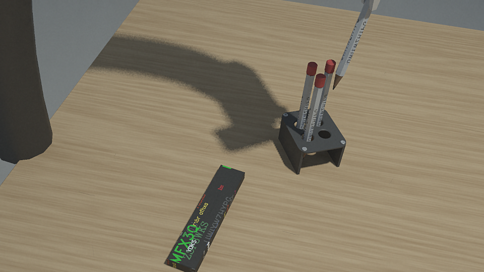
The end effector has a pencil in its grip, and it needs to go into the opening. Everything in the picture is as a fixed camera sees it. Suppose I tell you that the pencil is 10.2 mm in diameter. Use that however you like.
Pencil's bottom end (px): x=333, y=89
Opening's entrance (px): x=324, y=133
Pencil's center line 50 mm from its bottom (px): x=350, y=48
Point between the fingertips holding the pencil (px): x=368, y=5
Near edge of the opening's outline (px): x=323, y=137
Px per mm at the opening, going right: 0.9
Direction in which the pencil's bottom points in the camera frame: [-0.24, 0.77, 0.60]
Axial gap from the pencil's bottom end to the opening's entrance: 58.9 mm
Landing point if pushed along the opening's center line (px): x=322, y=130
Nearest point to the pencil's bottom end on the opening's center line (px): x=335, y=92

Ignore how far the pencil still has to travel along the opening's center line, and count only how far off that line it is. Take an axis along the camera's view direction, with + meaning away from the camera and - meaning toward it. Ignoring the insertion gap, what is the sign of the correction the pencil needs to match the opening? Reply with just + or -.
-

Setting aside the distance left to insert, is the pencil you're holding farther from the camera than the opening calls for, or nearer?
Farther

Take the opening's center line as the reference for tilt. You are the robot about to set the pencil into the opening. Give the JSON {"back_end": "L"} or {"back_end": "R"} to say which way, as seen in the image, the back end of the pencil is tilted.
{"back_end": "R"}

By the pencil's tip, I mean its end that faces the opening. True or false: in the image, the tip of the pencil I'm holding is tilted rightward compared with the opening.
False

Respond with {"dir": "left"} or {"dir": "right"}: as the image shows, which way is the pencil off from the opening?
{"dir": "left"}

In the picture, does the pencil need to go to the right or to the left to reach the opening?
It needs to go to the right.

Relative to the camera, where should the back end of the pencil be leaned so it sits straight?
Toward the camera

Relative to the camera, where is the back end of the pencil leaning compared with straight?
Away from the camera
